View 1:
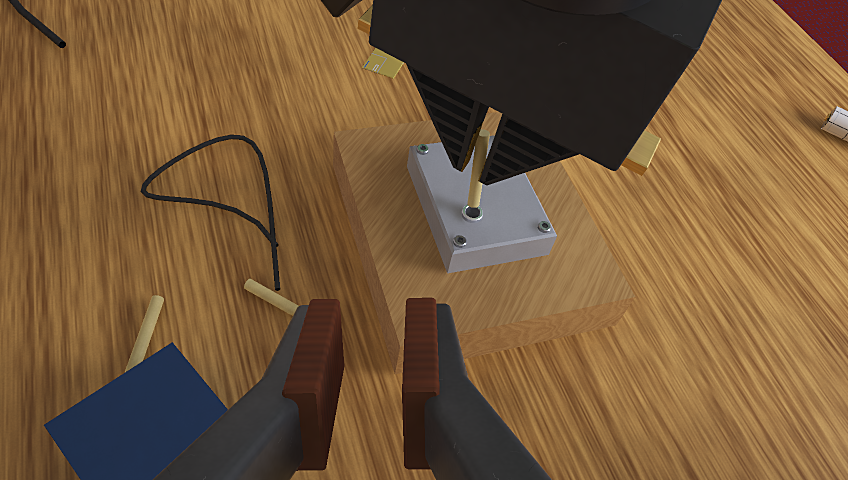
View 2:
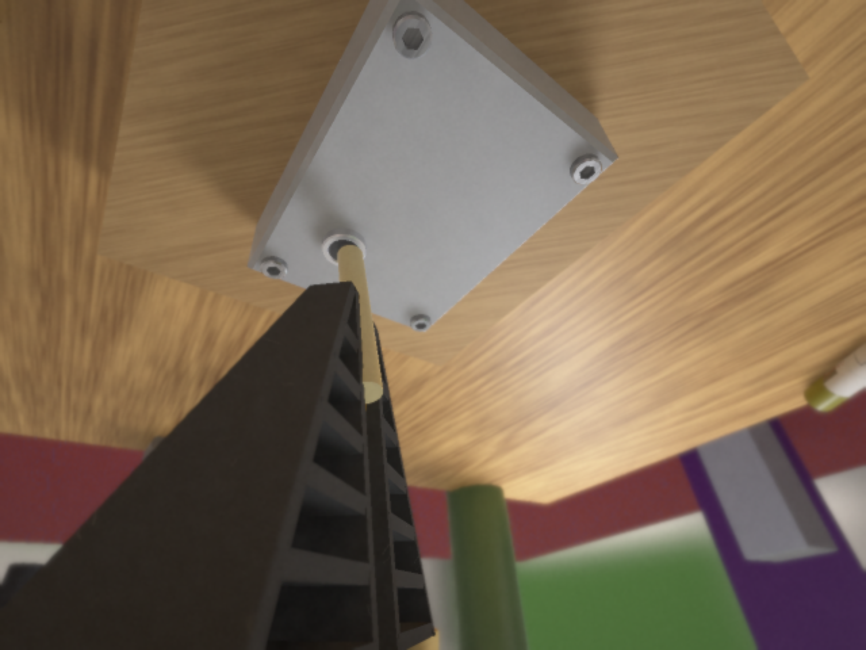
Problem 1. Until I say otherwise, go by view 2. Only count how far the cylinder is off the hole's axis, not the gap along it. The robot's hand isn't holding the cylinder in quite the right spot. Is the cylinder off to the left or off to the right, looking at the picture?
It's off to the right.
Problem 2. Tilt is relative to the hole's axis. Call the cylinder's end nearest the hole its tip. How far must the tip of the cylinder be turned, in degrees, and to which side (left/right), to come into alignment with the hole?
5 degrees, right
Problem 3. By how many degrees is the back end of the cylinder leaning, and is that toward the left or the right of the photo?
5°, toward the right.
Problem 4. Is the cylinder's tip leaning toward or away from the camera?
It's leaning away from the camera.
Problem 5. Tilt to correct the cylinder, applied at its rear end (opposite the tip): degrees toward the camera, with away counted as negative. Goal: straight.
-10°
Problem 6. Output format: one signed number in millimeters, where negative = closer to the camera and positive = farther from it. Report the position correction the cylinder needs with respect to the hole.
2.0
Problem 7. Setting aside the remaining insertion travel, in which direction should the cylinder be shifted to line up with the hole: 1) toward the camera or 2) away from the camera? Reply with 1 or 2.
2
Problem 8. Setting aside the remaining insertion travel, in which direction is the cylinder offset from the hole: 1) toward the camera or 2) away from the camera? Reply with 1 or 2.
1
